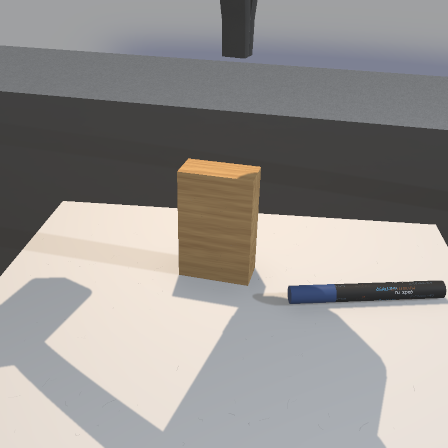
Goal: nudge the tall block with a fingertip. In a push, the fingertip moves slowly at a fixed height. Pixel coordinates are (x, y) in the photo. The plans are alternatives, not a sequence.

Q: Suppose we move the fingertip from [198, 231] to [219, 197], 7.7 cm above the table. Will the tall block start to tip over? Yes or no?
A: Yes

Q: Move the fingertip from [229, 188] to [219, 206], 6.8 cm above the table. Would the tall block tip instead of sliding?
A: Yes
